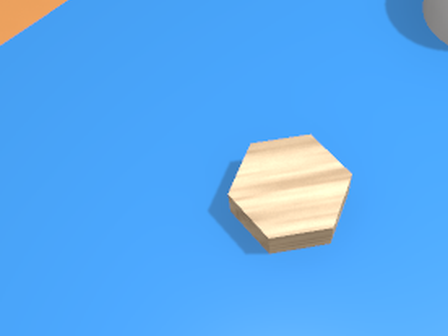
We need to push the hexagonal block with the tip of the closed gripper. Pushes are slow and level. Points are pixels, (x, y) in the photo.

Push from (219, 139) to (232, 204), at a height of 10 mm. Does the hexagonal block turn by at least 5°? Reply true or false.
true
